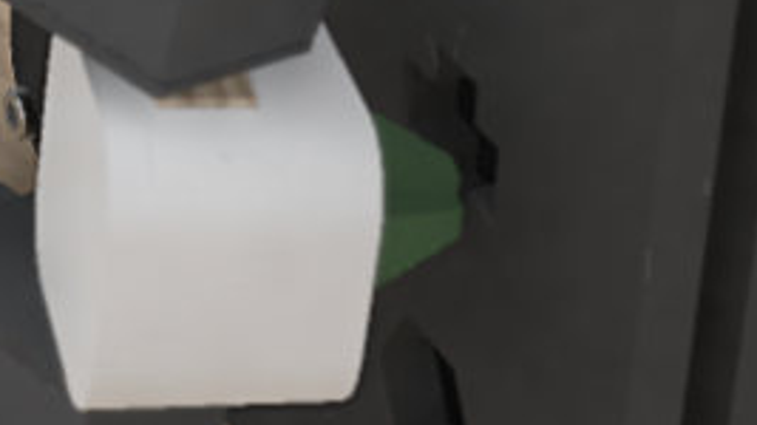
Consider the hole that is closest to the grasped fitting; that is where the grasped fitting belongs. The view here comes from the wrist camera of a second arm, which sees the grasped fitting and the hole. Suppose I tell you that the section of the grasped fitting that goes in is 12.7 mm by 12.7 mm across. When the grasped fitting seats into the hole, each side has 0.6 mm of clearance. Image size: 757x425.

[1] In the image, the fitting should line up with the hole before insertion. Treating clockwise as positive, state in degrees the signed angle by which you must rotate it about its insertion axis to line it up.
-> +3°
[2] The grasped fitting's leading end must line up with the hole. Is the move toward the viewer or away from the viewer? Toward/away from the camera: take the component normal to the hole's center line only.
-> away
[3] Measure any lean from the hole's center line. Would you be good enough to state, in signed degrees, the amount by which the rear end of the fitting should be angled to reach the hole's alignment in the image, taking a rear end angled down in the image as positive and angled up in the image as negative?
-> +14°
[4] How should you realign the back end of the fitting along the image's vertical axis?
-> Tilt it down
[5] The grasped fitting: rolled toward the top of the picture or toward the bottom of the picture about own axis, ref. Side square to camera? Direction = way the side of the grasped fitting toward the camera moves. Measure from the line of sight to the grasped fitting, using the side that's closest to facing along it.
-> down
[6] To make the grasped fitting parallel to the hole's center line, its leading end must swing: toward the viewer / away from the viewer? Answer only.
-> away
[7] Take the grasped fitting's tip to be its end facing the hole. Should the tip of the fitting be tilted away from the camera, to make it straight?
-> Yes
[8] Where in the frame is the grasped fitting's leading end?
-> (449, 200)
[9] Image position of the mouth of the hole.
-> (447, 138)
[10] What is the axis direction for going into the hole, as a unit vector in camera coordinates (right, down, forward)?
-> [0.89, -0.16, 0.42]
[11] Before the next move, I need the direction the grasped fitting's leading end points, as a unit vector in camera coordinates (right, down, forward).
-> [0.97, 0.03, 0.24]
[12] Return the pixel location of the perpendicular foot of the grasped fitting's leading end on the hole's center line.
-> (401, 150)
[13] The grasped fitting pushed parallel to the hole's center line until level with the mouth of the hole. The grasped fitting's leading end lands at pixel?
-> (496, 187)
